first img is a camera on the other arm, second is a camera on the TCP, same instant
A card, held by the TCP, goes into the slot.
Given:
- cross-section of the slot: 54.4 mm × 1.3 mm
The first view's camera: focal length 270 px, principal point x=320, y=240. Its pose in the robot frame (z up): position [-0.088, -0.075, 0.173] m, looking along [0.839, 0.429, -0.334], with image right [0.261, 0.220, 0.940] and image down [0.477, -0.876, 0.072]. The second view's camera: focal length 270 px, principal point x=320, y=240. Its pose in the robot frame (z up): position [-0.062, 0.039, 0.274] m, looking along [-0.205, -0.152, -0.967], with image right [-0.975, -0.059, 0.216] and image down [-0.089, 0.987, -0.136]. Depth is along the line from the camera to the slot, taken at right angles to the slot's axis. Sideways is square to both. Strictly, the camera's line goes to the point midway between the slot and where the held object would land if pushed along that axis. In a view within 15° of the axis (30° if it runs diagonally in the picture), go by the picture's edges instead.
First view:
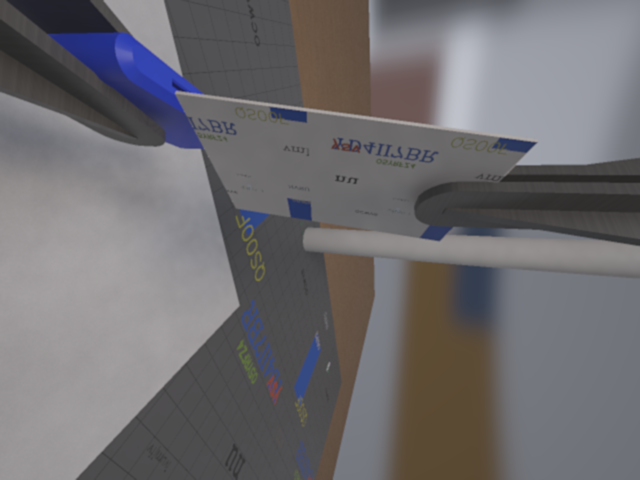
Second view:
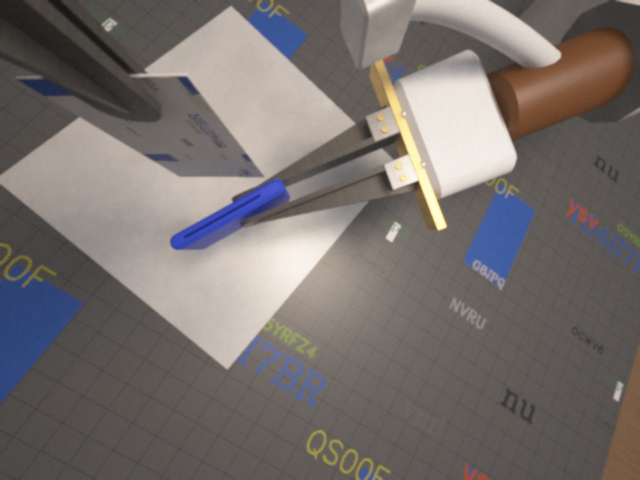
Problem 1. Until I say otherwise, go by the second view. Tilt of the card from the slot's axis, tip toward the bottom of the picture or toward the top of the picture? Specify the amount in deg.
down, 2°
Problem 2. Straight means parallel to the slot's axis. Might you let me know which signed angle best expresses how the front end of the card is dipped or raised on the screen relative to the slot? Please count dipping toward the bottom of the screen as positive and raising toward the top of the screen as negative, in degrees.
+2°
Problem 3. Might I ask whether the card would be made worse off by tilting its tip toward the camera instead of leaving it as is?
Yes
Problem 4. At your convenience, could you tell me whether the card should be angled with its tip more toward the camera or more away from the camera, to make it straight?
Away
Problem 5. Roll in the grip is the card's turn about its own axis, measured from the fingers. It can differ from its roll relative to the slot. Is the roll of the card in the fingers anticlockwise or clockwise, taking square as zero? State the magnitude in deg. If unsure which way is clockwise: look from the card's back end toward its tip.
0°
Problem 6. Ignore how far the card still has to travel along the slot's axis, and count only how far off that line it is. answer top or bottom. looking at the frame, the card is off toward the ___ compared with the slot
top
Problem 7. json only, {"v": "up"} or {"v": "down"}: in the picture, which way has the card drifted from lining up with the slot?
{"v": "up"}
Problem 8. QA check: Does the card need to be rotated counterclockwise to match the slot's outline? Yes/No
Yes
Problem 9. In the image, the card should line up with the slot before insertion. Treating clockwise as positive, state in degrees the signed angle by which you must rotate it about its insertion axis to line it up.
-31°
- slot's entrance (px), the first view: x=219, y=117
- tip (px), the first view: x=213, y=165
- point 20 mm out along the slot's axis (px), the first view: x=270, y=117
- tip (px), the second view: x=222, y=176
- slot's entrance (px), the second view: x=221, y=216
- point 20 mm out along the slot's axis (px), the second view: x=208, y=212
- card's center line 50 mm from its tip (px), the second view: x=172, y=135
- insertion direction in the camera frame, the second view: [0.00, 0.03, 1.00]
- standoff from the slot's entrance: 4.8 mm
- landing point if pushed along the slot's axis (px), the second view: x=224, y=178
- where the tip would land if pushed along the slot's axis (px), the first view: x=200, y=164
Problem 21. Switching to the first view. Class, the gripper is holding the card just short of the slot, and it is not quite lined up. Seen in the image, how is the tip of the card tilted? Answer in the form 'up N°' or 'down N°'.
up 6°
